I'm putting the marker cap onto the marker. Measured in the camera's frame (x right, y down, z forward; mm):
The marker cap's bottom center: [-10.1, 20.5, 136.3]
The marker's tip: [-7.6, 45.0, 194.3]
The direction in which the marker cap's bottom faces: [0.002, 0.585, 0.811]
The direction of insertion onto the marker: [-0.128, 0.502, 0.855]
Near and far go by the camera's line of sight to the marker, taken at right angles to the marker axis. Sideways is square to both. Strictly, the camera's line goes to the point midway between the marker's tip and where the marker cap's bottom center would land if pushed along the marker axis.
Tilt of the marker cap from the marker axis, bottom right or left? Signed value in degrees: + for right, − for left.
8
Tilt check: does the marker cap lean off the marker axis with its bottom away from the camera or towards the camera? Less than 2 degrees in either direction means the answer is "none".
towards
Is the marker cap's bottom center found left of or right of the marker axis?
left
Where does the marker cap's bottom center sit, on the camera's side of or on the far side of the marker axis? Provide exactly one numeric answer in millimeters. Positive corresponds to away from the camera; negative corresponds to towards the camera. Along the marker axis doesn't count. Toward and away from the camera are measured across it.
-10.2
